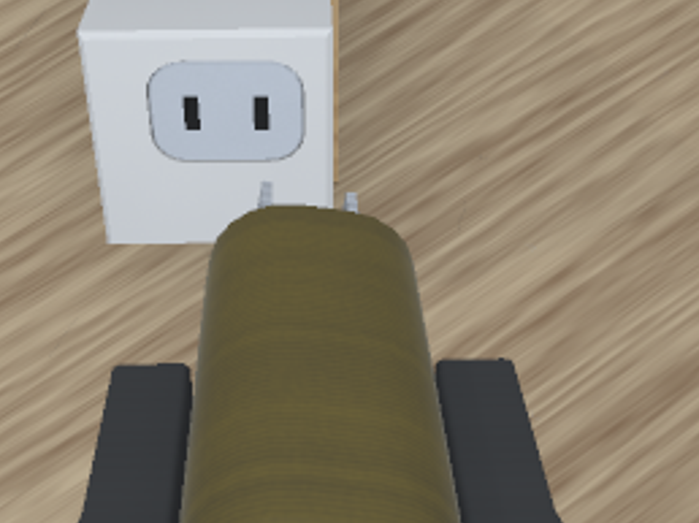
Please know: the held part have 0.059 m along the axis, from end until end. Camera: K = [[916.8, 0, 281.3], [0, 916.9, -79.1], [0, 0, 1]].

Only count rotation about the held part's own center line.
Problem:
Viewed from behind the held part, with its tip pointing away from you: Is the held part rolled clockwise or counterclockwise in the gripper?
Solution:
clockwise
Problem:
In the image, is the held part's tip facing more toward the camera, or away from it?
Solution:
away
